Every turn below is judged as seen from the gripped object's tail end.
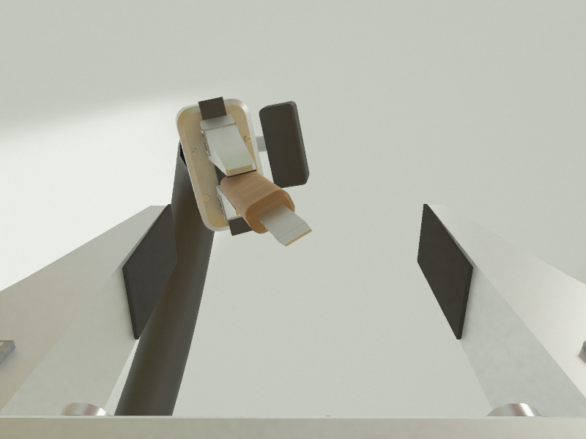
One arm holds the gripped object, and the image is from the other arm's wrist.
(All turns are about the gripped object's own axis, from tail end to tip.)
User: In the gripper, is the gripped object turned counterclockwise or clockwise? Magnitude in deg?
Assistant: 15 degrees clockwise
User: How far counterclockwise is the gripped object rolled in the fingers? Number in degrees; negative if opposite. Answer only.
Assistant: -15
